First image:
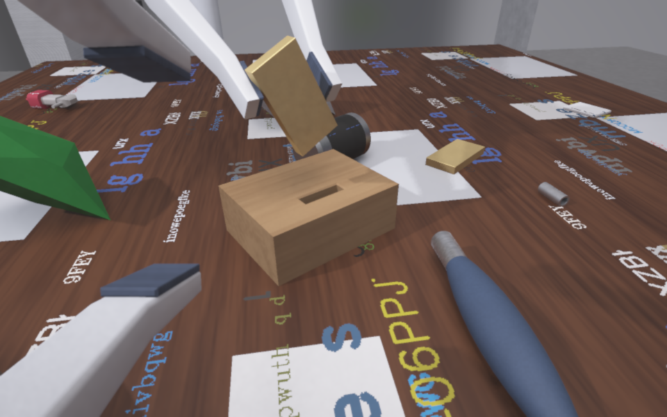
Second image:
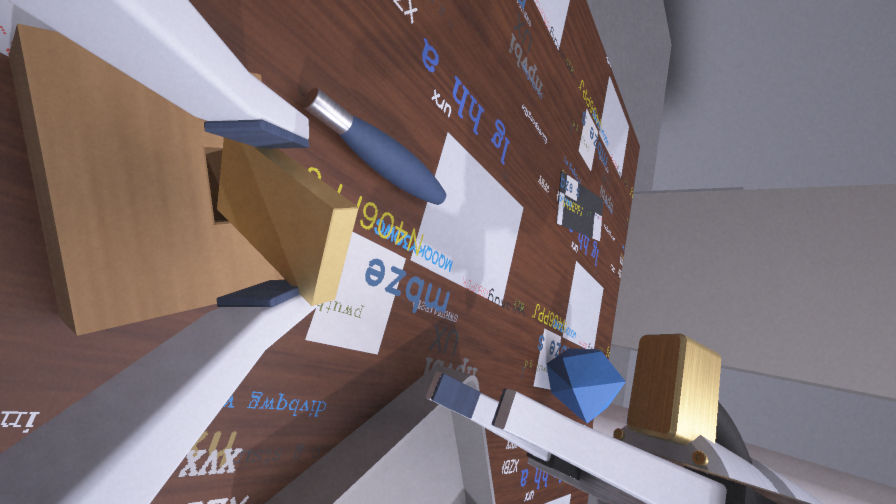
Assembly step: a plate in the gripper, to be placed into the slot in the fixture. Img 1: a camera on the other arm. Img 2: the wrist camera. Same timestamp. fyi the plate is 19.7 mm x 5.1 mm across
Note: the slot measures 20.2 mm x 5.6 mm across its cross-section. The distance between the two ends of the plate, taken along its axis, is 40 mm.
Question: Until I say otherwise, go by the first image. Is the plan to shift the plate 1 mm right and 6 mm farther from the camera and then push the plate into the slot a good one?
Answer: Not yet. That move goes the wrong way. Swing the plate's back end 22° right and 17° farther from the camera, pivoting on its tip. Shift the plate 1 mm right and 6 mm closer to the camera. Then slide it straight in.
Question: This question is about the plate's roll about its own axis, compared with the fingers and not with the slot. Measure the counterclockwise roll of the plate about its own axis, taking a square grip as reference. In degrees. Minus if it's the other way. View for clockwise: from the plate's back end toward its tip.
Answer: 3
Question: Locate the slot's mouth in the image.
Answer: (321, 193)
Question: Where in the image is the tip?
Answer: (316, 139)
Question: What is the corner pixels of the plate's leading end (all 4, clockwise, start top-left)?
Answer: (296, 152), (330, 122), (337, 125), (303, 156)
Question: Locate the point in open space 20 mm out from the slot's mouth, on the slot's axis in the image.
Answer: (320, 149)
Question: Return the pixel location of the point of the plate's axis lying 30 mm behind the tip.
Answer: (283, 78)
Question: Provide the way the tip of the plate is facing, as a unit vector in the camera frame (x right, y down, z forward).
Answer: [0.37, 0.59, 0.72]
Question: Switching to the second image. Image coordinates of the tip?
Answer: (232, 168)
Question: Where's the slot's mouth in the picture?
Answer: (221, 184)
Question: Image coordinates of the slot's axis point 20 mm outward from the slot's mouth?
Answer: (255, 180)
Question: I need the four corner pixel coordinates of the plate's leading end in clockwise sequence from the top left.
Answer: (224, 124), (249, 127), (239, 207), (216, 208)
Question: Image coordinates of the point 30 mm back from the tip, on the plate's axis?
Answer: (304, 231)
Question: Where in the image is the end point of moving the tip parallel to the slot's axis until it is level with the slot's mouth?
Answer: (196, 175)
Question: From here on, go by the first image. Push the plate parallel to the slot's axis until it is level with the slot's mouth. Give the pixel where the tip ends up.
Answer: (318, 186)
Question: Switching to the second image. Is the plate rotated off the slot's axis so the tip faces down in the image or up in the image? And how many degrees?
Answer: up, 27°
